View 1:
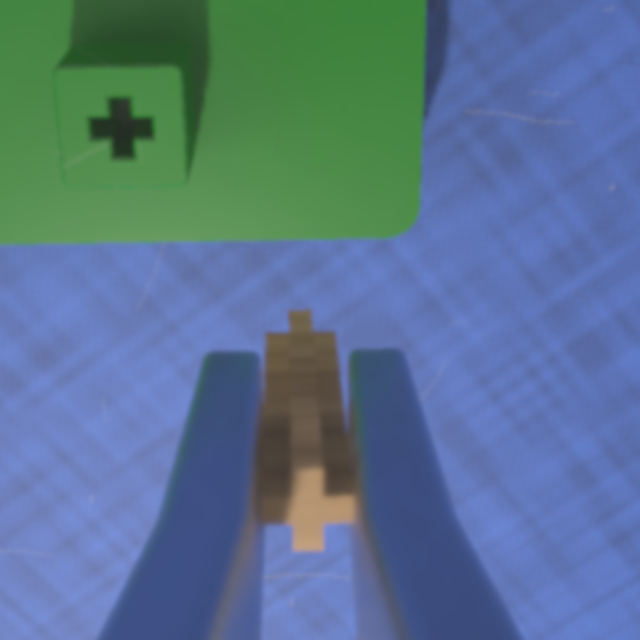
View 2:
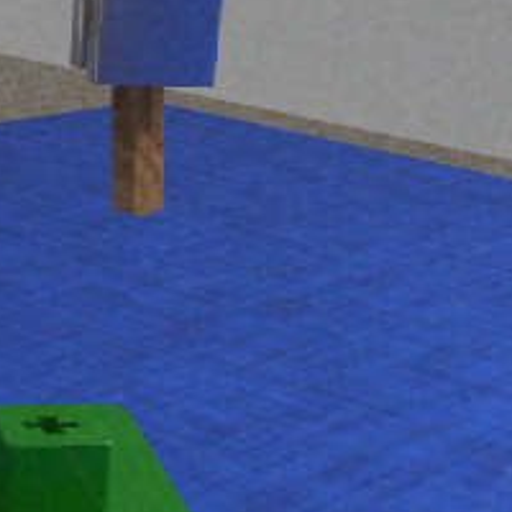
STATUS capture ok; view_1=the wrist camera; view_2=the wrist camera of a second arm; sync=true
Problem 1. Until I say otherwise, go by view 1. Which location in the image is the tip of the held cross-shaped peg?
(300, 342)
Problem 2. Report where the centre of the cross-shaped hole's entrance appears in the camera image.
(121, 128)
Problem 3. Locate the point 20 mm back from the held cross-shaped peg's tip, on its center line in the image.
(303, 412)
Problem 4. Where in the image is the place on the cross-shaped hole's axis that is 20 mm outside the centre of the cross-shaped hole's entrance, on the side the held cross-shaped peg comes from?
(101, 172)
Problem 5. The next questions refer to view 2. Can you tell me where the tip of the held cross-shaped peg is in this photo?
(137, 209)
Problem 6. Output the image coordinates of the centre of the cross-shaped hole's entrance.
(50, 423)
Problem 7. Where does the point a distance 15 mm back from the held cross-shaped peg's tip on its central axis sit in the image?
(137, 130)
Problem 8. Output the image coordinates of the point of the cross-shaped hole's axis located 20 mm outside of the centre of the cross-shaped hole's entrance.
(55, 316)
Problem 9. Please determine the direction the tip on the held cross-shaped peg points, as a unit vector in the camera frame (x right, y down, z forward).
[0.00, 0.93, 0.37]
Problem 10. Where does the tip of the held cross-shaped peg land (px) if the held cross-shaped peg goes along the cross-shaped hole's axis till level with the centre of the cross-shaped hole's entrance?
(125, 372)
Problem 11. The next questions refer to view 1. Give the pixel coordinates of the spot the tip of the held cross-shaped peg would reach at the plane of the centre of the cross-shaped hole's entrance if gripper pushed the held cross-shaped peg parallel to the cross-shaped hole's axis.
(298, 245)
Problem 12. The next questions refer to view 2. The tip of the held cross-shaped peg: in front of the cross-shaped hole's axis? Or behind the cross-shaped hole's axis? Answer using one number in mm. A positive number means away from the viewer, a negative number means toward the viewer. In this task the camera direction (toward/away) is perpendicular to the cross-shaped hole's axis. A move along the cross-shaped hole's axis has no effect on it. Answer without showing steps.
30.0
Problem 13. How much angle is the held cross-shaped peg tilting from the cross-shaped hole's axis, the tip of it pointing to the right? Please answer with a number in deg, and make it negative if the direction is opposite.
4
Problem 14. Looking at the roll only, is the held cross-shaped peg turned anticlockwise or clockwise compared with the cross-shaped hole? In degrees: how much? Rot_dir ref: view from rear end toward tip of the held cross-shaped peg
0 deg
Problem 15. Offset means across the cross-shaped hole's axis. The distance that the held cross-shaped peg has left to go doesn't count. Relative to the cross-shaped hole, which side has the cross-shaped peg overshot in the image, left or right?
Right
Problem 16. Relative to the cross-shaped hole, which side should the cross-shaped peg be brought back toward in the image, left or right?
Left
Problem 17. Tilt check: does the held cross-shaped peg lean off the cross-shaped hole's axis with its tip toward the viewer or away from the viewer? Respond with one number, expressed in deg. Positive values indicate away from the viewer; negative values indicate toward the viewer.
0
